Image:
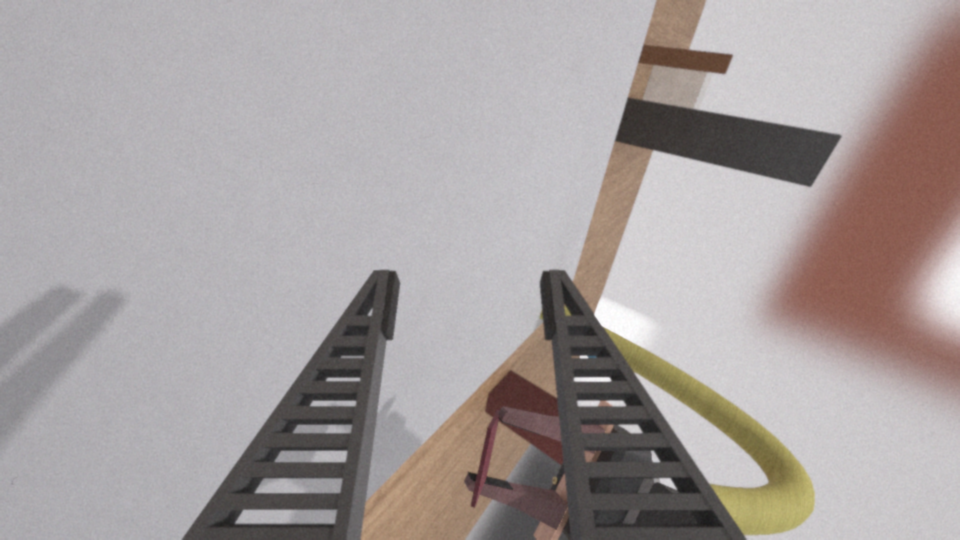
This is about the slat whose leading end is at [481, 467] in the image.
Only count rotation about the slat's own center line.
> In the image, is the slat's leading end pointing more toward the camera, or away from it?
Toward
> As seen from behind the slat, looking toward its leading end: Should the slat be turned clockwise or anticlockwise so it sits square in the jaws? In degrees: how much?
Anticlockwise, 15°
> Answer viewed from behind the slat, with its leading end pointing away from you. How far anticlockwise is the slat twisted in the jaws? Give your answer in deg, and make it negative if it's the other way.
-15
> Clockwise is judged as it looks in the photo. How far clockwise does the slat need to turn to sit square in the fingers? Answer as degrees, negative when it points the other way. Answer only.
+15
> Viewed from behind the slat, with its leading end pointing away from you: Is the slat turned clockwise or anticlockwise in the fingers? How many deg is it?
Clockwise, 15°
